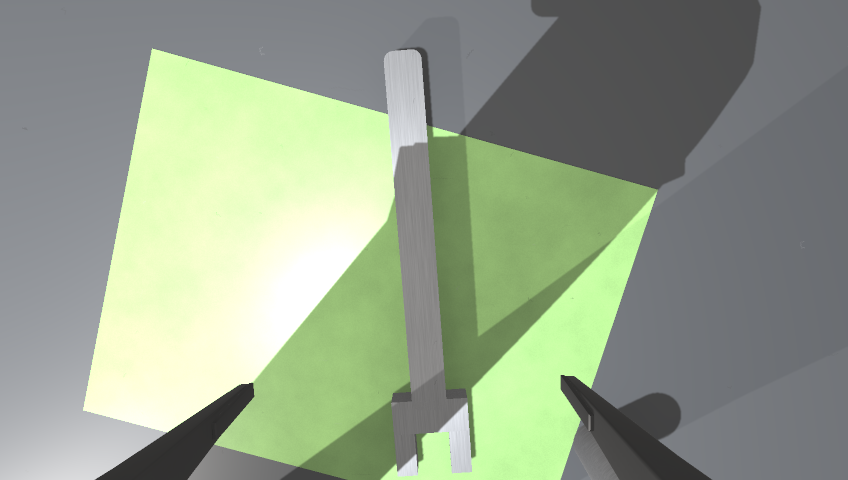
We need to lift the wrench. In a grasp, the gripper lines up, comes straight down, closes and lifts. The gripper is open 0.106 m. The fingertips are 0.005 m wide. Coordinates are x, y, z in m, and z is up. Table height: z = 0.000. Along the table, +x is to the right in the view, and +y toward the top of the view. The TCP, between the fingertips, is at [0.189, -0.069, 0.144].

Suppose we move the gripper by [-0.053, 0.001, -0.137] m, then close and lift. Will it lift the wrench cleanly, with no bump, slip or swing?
No

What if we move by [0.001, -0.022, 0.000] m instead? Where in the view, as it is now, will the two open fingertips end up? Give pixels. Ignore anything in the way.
[259, 449] and [560, 442]

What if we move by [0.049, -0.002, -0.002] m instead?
[394, 392] and [699, 385]
